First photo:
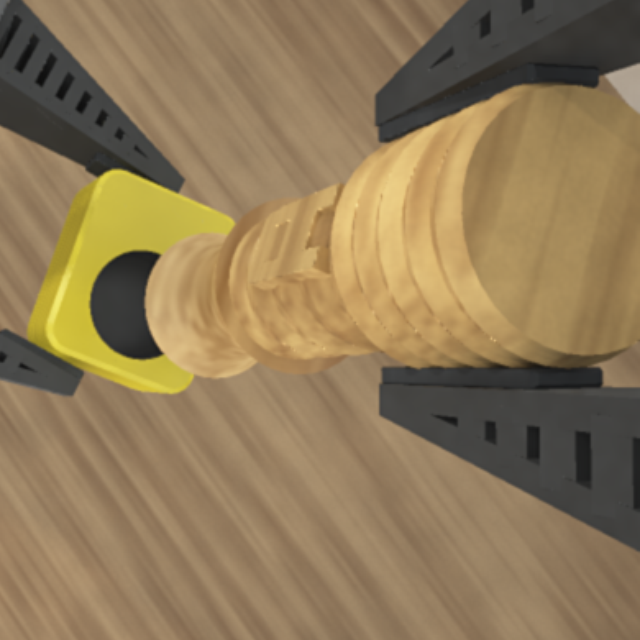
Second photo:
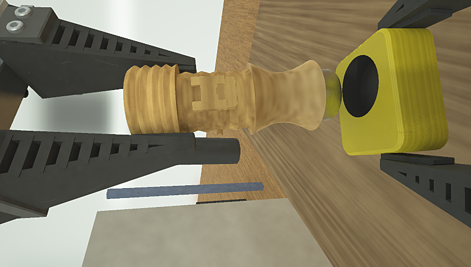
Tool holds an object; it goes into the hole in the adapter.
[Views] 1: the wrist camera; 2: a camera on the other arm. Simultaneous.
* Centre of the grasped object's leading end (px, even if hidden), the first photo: (192, 310)
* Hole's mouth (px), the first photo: (142, 304)
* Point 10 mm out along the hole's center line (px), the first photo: (163, 301)
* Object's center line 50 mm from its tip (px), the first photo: (372, 267)
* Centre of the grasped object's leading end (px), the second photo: (328, 94)
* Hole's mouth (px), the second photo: (358, 86)
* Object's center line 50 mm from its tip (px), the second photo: (209, 101)
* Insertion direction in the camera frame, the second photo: [1.00, -0.03, 0.09]
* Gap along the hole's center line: 8.7 mm
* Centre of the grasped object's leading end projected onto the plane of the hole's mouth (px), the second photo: (348, 94)
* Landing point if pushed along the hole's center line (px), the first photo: (172, 312)
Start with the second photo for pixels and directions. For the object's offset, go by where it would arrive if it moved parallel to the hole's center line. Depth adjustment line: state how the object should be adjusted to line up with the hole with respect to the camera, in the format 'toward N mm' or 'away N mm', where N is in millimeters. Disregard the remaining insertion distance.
toward 6.6 mm
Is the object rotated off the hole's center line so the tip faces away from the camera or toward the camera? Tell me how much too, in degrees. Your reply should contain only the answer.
Away, 2°
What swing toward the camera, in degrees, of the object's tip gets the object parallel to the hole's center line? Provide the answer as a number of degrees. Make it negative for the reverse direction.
2
